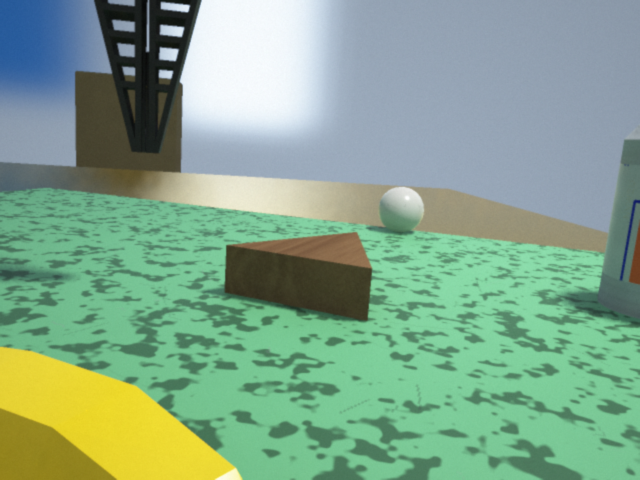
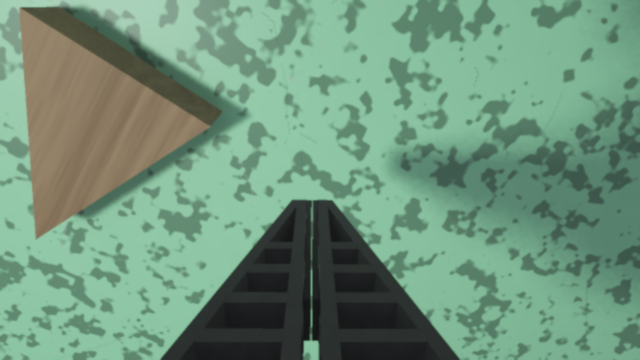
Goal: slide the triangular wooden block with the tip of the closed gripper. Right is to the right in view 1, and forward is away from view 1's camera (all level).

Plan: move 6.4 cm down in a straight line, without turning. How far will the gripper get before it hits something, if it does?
About 6.0 cm
